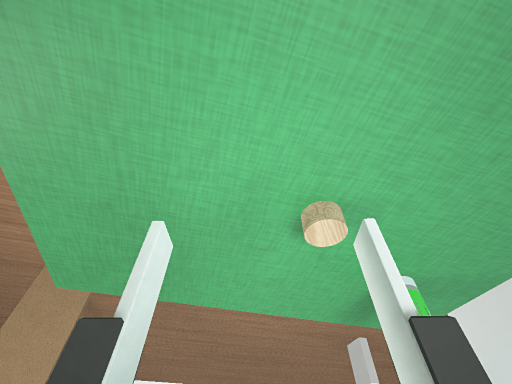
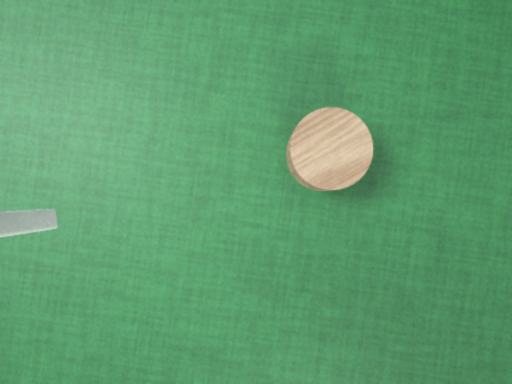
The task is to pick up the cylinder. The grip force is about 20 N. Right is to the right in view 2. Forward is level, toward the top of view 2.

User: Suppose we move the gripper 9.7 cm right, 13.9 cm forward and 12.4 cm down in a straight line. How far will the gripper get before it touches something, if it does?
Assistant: About 18.3 cm
